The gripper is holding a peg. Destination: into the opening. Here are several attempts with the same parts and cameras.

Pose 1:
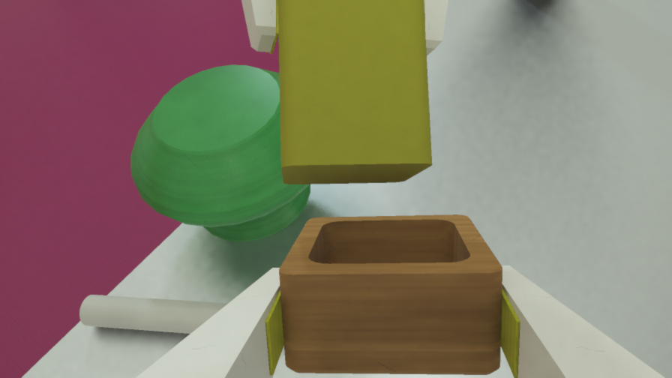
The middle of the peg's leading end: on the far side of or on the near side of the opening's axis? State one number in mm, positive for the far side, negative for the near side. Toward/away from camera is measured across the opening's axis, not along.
-4.3
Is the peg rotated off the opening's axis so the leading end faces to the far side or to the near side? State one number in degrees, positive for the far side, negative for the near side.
-17

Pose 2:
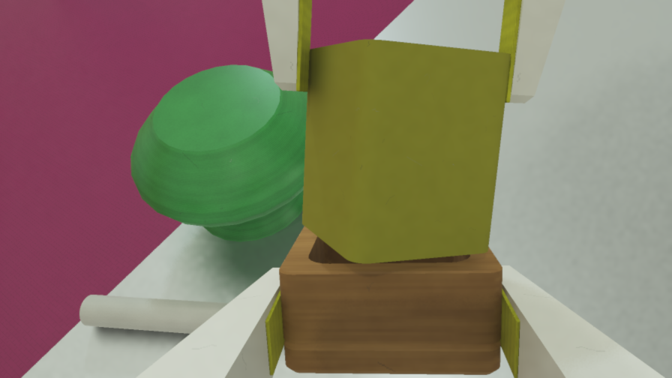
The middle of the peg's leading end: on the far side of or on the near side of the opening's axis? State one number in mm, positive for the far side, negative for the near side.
-13.5
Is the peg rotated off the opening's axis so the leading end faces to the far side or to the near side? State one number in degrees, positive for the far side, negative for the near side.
-1

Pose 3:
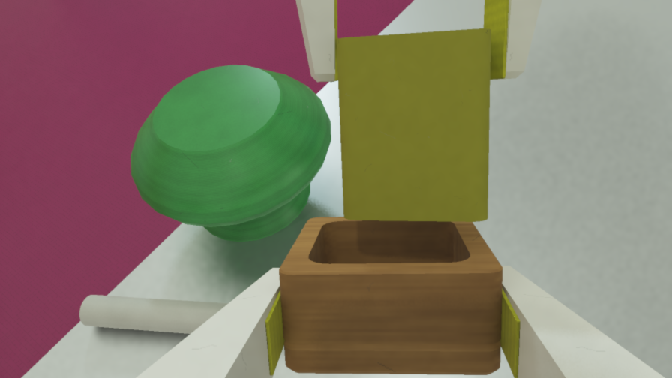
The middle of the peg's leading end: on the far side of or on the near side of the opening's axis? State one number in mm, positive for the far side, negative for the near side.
2.0
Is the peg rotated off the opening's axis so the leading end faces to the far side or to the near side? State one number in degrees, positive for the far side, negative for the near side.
0

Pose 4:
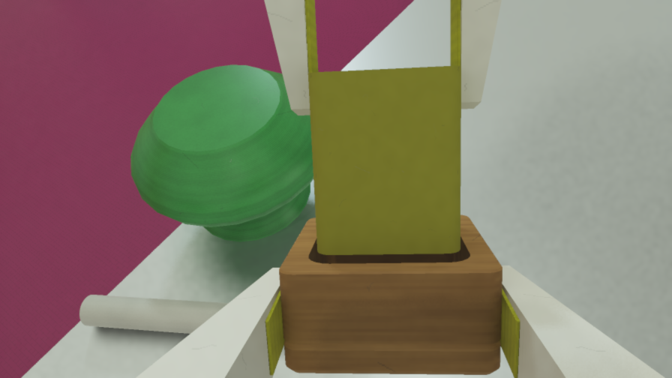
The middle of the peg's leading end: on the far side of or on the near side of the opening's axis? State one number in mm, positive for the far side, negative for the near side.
0.0
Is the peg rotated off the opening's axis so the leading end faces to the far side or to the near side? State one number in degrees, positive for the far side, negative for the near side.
0

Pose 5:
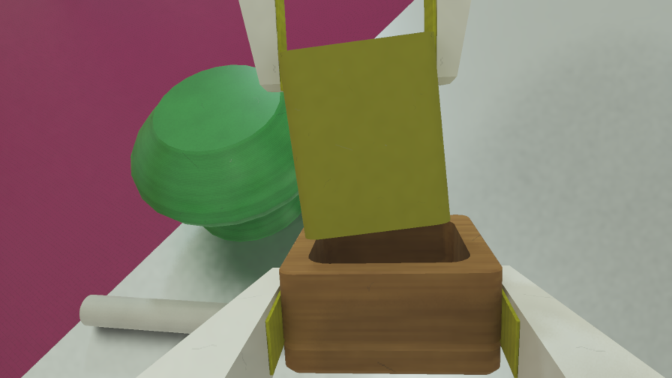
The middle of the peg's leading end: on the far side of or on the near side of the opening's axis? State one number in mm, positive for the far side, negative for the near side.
-2.0
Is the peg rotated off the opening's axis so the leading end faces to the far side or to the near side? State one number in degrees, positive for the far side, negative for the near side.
0

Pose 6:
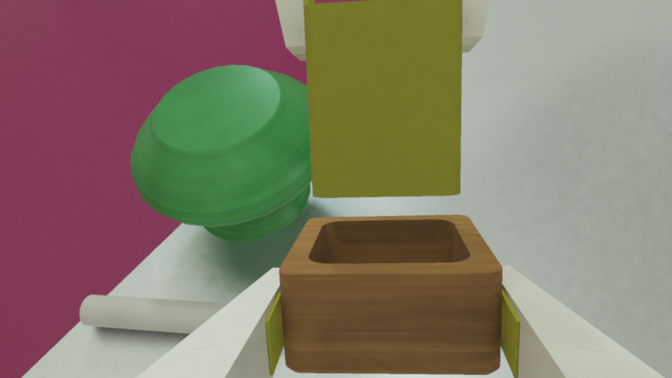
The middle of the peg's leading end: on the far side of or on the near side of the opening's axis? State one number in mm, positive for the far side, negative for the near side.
-1.3
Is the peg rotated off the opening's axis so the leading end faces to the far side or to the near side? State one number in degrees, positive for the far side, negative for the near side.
0

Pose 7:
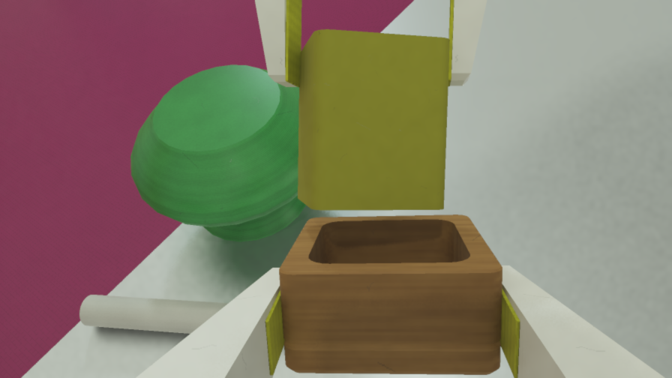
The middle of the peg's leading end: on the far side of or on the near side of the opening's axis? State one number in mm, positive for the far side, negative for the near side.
5.6
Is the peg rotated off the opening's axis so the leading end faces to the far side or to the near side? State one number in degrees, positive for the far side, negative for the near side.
-7

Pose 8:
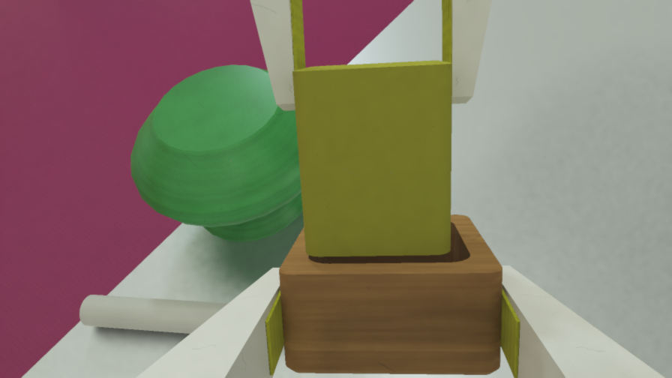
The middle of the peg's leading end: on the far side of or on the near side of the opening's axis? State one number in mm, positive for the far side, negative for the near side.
-1.8
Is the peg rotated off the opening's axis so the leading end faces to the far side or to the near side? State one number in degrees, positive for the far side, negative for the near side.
4
